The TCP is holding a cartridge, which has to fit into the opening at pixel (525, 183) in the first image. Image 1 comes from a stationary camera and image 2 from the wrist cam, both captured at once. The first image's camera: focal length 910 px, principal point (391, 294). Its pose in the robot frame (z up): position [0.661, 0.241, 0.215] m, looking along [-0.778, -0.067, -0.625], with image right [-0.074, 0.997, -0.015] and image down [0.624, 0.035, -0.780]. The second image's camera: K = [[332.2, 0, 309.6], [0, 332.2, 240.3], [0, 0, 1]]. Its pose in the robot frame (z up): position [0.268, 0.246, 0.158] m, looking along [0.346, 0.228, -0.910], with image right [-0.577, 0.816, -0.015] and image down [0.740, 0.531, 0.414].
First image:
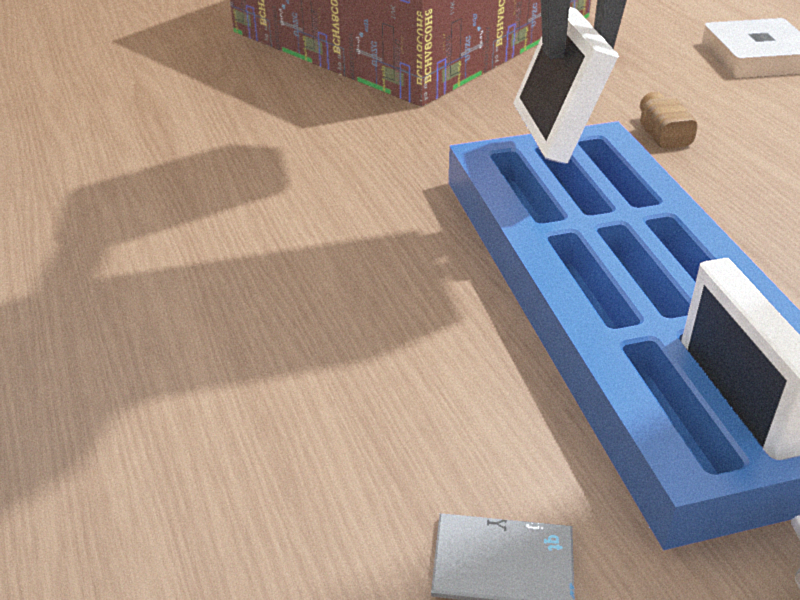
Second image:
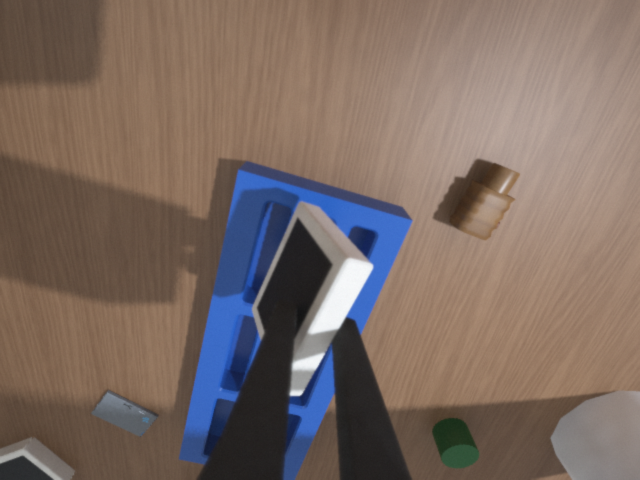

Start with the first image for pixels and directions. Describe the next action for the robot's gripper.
Tilt the cartridge's back end 18.2 degrees left and 9.8 degrees toward the camera, pivoting on its leading end. Twist it 8.2 degrees counterclockwise, as seen from its back end. Shift the cartridge 3 mm left and 13 mm toward the camera. Then guide it straight in.
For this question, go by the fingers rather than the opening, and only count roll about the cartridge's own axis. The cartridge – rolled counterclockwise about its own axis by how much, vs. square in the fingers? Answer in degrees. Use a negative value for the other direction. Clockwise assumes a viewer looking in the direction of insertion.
-7.0
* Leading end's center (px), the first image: (538, 132)
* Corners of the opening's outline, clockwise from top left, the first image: (489, 152), (515, 148), (567, 218), (537, 222)
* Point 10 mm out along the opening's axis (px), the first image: (527, 161)
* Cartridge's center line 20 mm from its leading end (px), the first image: (558, 87)
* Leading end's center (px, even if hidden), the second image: (284, 260)
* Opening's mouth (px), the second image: (265, 259)
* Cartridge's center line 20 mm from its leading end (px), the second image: (298, 288)
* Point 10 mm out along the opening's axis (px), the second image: (262, 269)
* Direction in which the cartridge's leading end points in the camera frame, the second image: [-0.33, -0.46, 0.82]
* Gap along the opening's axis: 16 mm
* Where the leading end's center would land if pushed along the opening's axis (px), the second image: (287, 244)
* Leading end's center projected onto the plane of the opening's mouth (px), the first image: (534, 167)
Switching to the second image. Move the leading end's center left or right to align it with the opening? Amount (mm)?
8 mm left
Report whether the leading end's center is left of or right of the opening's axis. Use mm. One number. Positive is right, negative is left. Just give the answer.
8
